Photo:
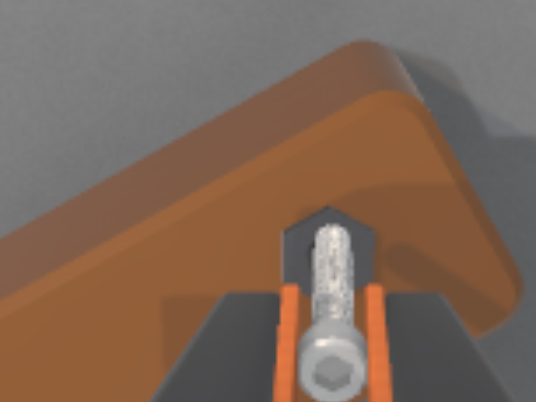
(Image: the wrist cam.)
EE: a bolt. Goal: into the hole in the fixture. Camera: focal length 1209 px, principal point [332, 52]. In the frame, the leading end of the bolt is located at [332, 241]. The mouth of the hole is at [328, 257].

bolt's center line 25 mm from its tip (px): [332, 355]
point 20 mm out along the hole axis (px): [347, 342]
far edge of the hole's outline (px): [333, 278]
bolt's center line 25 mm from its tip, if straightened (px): [360, 356]
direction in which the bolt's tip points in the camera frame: [0.00, -0.25, 0.97]
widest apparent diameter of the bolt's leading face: 36 px
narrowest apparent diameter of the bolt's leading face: 33 px
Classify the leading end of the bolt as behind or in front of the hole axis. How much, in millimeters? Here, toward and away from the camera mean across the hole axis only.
in front, 5 mm
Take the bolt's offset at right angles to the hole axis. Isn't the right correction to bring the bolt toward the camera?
No
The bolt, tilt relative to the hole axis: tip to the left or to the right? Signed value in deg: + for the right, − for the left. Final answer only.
5.4
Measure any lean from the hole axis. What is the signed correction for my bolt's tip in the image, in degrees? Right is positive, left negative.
-5.4°
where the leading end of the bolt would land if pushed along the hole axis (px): [326, 215]
